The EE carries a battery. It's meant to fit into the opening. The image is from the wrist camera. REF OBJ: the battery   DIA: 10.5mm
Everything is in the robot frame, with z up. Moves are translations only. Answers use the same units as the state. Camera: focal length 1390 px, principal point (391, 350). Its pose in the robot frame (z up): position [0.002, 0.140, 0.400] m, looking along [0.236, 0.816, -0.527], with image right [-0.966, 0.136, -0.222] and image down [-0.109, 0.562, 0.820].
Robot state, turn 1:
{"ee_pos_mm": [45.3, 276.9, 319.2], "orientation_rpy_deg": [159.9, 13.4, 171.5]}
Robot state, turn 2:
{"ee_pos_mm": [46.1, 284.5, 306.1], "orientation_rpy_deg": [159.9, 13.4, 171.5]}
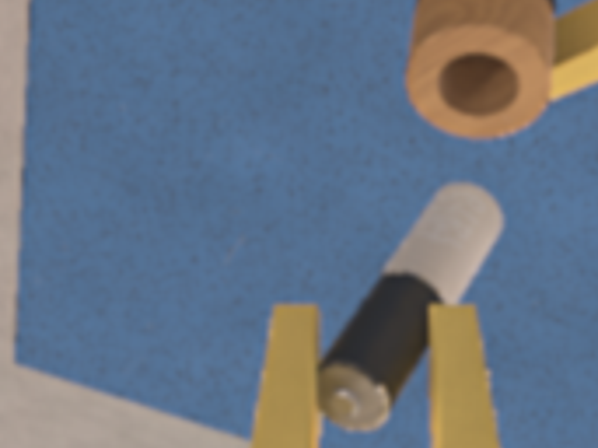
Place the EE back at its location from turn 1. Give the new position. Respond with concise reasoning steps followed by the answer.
Now at [46.1, 284.5, 306.1]
Move by [-0.8, -7.6, 13.1]
x: 46.1 - 0.8 = 45.3
y: 284.5 - 7.6 = 276.9
z: 306.1 + 13.1 = 319.2
Answer: [45.3, 276.9, 319.2]

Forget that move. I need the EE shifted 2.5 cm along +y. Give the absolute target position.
[46.1, 309.5, 306.1]

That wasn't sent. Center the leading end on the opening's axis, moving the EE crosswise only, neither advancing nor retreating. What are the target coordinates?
[45.9, 282.4, 305.9]
